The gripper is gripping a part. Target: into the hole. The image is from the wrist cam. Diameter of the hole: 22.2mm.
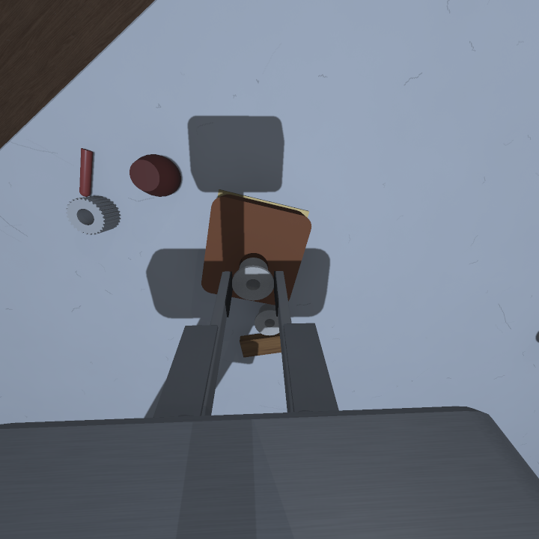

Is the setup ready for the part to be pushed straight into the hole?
Not yet. Swing the part's back end 2° left and 12° to the near side, pivoting on its leading end. Then push it straight in.
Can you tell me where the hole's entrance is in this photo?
[253, 266]
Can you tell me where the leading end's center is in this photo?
[253, 269]
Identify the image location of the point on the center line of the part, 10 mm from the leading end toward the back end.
[253, 277]
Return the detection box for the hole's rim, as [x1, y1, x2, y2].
[239, 252, 268, 279]
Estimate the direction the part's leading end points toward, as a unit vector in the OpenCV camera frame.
[-0.04, -0.57, 0.82]
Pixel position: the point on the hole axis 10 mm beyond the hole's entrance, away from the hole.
[253, 271]
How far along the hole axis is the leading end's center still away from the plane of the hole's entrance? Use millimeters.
6 mm
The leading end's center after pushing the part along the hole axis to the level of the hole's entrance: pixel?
[253, 266]
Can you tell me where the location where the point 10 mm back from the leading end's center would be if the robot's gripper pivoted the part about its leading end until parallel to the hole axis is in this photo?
[253, 275]
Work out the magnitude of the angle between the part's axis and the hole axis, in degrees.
12
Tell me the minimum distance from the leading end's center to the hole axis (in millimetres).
0
